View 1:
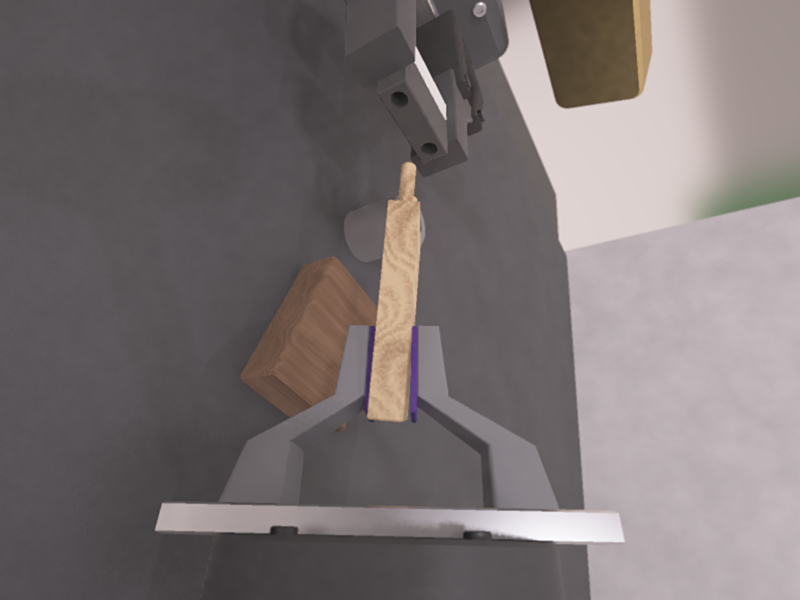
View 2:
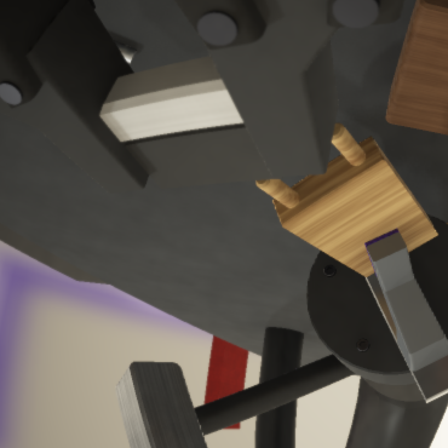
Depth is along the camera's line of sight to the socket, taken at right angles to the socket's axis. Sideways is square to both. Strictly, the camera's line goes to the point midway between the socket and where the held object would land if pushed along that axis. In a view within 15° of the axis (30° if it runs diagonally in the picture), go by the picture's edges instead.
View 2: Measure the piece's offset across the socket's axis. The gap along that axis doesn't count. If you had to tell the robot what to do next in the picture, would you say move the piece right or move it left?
I'd say move it left.

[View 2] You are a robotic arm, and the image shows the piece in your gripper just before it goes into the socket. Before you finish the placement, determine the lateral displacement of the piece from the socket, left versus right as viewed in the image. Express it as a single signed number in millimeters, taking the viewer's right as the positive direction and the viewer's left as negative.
+13.8 mm

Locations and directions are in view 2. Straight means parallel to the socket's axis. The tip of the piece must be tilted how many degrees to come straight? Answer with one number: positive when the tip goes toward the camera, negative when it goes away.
-2°

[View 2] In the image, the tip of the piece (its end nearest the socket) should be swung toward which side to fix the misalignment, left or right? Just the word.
right

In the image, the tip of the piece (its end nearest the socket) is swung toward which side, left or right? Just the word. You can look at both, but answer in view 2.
left
